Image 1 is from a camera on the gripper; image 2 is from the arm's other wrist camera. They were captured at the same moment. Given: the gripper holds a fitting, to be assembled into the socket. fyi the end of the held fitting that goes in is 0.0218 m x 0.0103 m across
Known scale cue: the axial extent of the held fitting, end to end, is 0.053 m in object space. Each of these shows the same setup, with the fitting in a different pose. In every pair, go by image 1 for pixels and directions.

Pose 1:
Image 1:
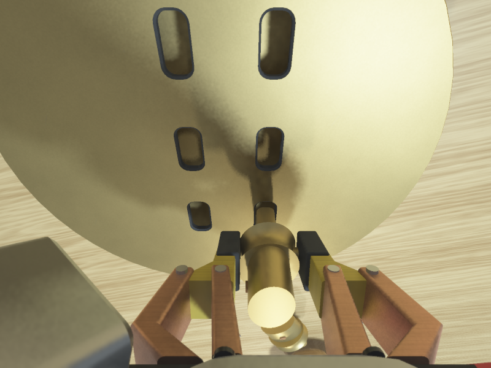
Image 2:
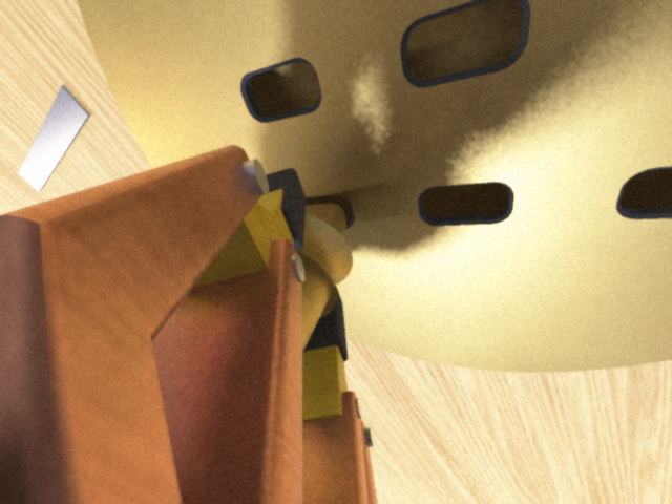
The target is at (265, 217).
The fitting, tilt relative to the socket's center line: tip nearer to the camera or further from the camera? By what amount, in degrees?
0°
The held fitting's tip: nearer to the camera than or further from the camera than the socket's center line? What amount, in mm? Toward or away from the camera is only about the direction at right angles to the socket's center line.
0 mm
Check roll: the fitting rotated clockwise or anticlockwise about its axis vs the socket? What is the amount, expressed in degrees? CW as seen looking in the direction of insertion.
0°
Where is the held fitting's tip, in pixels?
(264, 220)
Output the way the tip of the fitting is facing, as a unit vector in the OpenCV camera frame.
[0.00, -0.62, 0.78]
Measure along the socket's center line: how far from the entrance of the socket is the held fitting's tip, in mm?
3 mm

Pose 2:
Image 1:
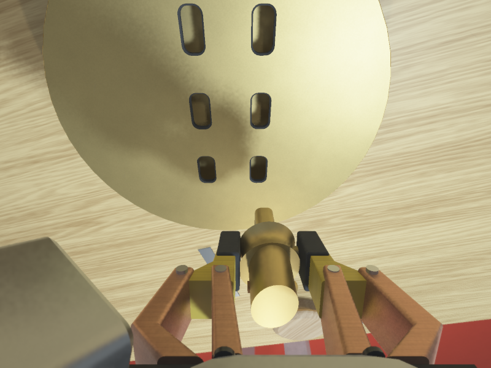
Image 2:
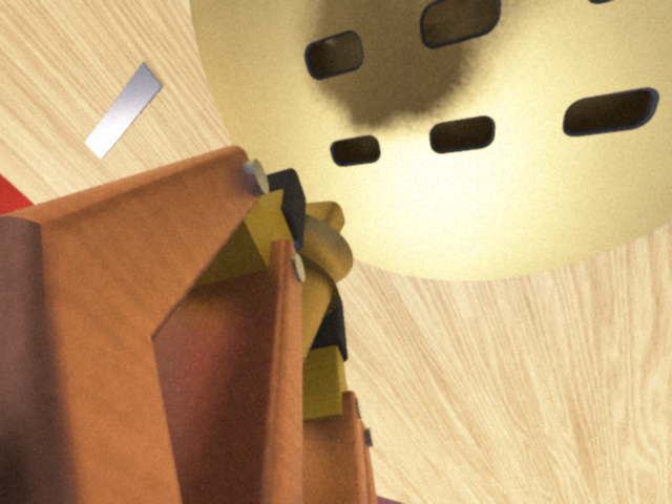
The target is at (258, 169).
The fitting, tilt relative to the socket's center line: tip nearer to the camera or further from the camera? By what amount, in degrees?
1° further
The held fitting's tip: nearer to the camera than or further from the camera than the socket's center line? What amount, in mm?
2 mm nearer
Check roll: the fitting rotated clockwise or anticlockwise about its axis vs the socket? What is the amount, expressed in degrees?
0°
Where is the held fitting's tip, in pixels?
(263, 220)
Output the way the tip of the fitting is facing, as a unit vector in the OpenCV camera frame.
[-0.04, -0.60, 0.80]
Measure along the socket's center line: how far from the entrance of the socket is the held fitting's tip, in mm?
56 mm

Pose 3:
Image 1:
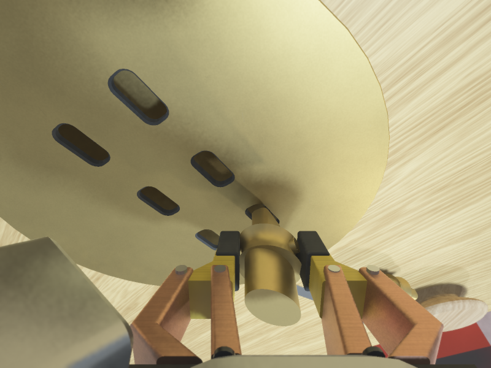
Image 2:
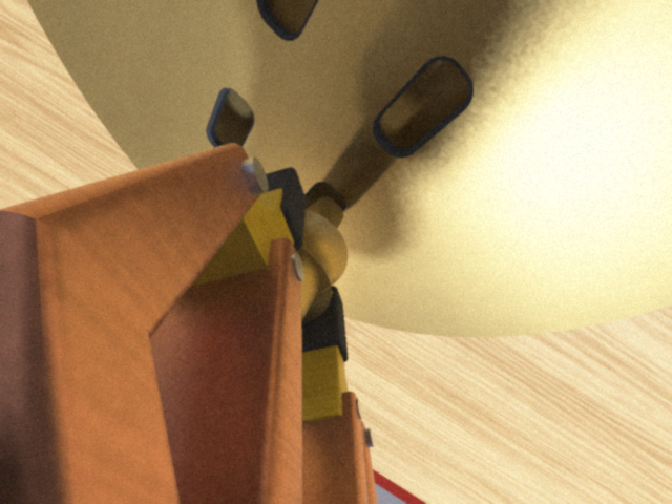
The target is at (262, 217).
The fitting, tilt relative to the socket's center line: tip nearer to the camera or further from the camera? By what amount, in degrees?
5° further
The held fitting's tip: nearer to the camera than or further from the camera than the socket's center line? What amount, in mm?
1 mm nearer
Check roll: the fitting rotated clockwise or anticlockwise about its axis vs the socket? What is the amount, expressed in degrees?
4° clockwise
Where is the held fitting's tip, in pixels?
(266, 220)
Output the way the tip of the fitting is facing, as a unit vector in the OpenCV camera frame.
[0.00, -0.62, 0.79]
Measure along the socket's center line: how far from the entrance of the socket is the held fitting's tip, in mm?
3 mm

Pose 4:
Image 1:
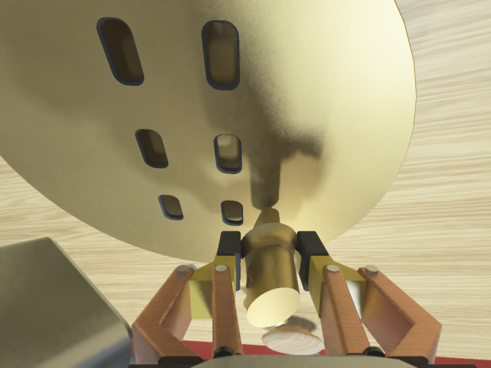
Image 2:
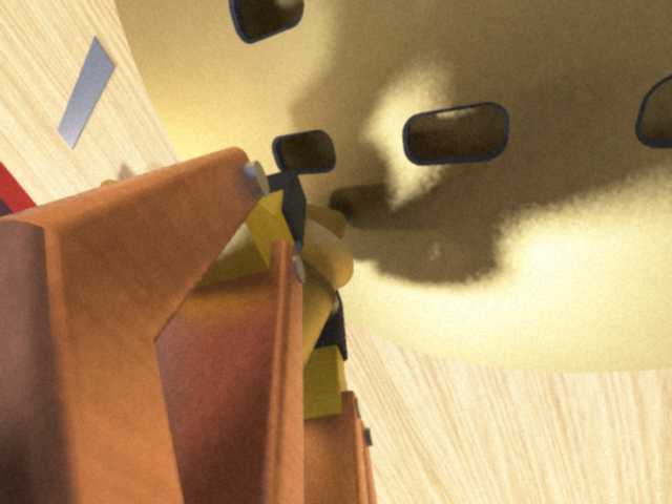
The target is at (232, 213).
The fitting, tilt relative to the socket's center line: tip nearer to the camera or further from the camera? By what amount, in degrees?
8° further
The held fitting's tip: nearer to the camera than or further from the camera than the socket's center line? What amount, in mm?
5 mm nearer
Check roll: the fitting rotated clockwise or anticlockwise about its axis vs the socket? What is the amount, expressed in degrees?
19° clockwise
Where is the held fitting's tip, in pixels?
(265, 220)
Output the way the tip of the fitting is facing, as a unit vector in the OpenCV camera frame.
[0.00, -0.62, 0.79]
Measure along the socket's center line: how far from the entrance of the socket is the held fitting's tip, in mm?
5 mm

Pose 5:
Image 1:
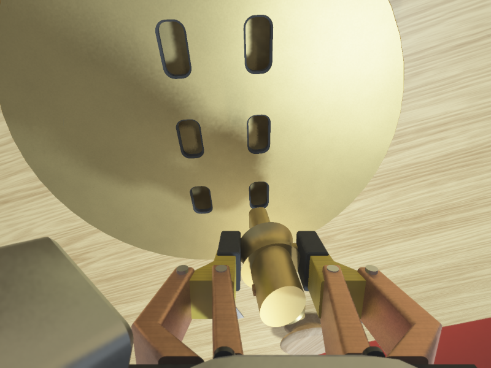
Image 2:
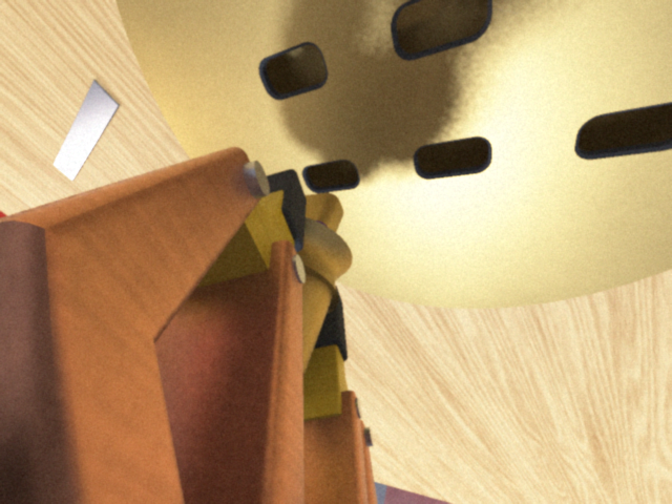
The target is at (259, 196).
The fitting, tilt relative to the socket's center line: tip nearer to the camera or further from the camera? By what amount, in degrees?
1° nearer
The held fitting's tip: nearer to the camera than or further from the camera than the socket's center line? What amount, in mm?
6 mm nearer
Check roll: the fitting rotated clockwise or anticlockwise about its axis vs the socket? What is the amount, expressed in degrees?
0°
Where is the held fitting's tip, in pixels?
(257, 220)
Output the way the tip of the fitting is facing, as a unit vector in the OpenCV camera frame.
[-0.17, -0.62, 0.77]
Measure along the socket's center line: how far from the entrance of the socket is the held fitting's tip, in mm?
27 mm

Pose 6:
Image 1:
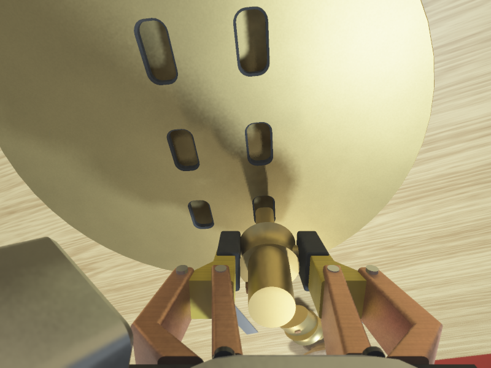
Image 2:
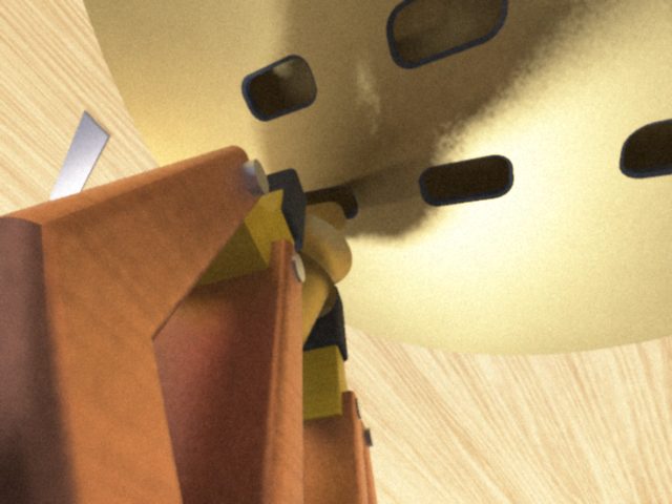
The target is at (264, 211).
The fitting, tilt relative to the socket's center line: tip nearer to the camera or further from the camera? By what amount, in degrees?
0°
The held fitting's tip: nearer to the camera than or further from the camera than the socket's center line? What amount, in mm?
0 mm
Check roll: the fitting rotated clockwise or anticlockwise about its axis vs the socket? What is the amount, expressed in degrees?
0°
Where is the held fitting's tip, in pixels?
(264, 220)
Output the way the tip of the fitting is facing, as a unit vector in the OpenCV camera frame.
[0.00, -0.62, 0.79]
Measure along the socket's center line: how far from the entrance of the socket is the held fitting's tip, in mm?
8 mm
